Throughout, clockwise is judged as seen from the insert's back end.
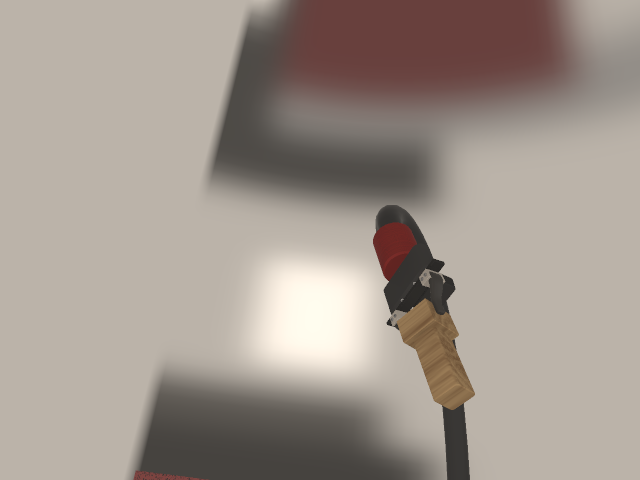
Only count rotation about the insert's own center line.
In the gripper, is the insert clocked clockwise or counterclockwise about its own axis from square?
Counterclockwise
